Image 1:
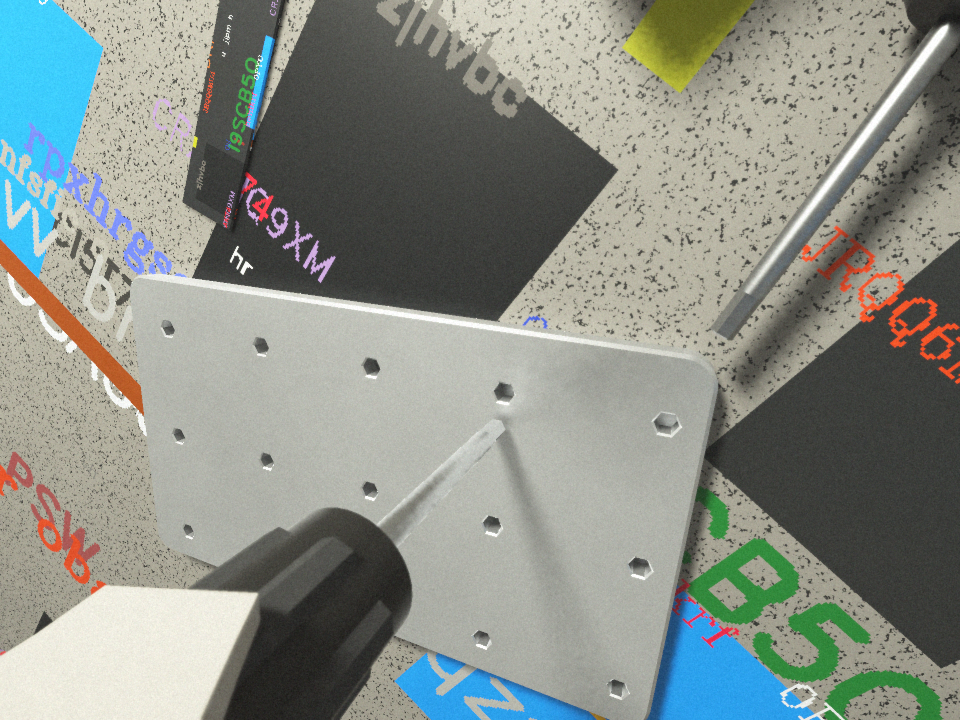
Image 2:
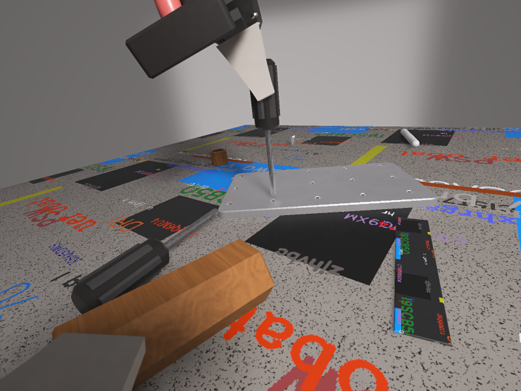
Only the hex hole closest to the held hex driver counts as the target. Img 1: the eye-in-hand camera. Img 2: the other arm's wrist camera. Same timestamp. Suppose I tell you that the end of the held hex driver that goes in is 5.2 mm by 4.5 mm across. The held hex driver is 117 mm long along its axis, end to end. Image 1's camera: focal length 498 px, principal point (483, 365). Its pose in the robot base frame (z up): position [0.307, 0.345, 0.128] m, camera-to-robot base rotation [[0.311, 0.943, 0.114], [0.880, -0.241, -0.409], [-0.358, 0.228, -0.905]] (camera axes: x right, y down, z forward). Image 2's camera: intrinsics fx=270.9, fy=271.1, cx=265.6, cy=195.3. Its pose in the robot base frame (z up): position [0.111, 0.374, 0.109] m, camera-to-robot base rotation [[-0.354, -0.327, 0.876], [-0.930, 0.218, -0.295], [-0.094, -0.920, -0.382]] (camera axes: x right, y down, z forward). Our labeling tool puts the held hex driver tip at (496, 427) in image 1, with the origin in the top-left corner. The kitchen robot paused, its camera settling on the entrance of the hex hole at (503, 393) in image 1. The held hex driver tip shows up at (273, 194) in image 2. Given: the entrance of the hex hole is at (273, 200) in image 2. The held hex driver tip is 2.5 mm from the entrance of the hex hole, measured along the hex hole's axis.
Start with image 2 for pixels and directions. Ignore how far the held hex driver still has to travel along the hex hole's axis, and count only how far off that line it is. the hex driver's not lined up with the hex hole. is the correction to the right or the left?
to the left
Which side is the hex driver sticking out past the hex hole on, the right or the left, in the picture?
right
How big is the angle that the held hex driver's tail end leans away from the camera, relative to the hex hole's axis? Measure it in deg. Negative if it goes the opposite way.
-1
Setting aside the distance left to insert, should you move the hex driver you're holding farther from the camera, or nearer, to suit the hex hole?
Nearer
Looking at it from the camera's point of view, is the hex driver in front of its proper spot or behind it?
behind
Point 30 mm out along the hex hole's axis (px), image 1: (458, 432)
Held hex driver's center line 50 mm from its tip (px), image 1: (401, 521)
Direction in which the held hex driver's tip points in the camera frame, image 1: [0.36, -0.22, 0.91]
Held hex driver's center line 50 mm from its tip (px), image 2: (268, 142)
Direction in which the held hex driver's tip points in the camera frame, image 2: [0.09, 0.92, 0.39]
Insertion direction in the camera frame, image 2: [0.09, 0.92, 0.38]
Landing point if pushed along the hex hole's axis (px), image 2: (273, 196)
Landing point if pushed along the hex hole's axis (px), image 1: (499, 424)
